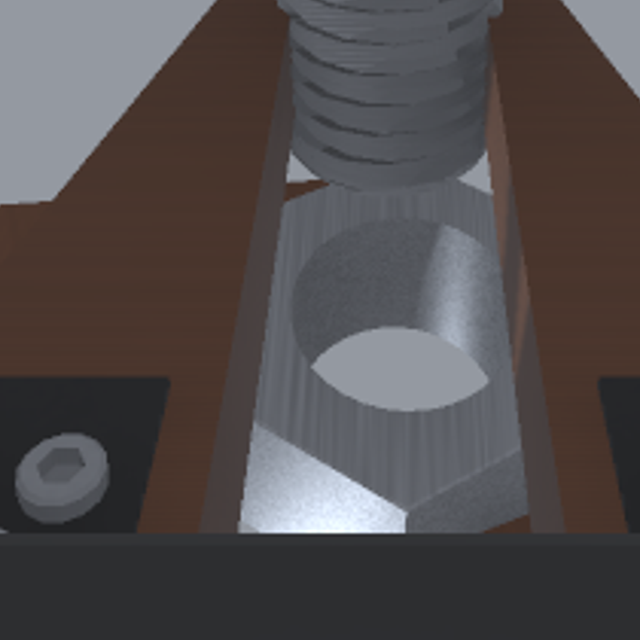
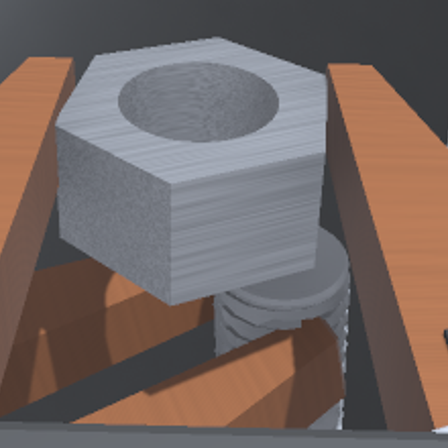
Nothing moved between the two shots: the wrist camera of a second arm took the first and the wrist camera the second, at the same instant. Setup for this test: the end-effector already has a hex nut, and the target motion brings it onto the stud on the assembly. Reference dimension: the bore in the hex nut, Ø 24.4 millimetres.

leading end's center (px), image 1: (405, 306)
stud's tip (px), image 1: (389, 124)
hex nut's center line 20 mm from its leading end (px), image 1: (397, 415)
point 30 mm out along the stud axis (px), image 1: (390, 304)
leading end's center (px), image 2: (196, 208)
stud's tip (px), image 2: (281, 255)
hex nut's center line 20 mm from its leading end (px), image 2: (198, 100)
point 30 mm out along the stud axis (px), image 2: (282, 101)
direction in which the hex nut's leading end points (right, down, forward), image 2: [-0.02, 0.91, 0.41]
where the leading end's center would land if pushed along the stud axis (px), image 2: (199, 271)
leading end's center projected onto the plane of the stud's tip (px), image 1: (405, 222)
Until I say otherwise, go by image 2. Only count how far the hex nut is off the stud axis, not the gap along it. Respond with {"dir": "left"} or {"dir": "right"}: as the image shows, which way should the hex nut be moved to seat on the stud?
{"dir": "right"}
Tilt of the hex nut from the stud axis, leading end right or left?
left
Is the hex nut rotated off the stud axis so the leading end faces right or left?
left
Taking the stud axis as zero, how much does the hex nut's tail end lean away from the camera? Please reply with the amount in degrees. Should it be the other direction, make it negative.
-1
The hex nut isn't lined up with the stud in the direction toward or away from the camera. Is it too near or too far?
Too near
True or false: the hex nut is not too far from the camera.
True
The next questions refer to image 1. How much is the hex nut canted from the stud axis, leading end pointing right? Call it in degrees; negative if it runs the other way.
2
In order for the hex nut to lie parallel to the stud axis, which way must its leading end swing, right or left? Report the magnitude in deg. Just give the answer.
left, 2°
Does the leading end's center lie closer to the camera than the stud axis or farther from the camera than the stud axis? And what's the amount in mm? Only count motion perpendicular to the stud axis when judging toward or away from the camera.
closer, 14.4 mm
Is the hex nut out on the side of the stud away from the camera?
No
